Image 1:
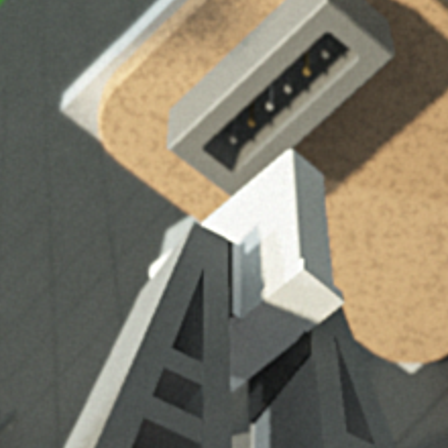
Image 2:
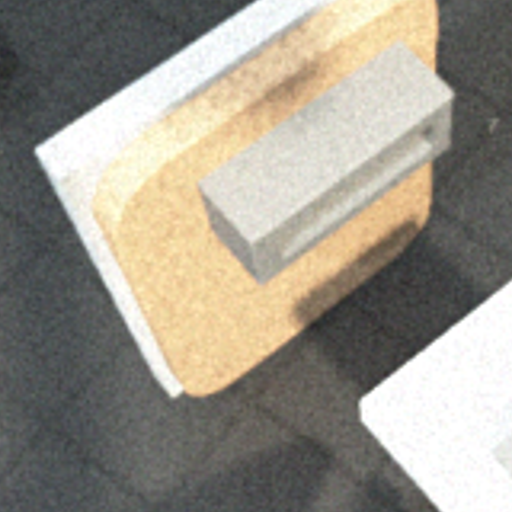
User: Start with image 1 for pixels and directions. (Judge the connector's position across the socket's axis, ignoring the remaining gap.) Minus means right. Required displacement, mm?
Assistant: -6.9 mm
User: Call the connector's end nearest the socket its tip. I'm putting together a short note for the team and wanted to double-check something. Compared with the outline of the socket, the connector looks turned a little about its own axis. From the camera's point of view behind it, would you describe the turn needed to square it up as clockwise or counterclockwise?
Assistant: Counterclockwise
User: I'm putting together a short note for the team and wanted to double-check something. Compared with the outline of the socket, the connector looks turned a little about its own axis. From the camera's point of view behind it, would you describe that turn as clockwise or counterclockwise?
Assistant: Clockwise
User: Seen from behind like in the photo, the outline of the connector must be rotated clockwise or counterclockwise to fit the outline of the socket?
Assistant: counterclockwise
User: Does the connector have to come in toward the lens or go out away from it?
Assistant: in
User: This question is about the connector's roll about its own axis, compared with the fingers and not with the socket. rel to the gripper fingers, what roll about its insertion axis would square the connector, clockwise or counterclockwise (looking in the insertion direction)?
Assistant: counterclockwise
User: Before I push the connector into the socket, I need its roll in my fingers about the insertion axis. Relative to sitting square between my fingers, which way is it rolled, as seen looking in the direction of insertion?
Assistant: Clockwise
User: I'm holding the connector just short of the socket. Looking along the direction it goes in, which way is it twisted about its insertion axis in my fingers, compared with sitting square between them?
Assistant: Clockwise
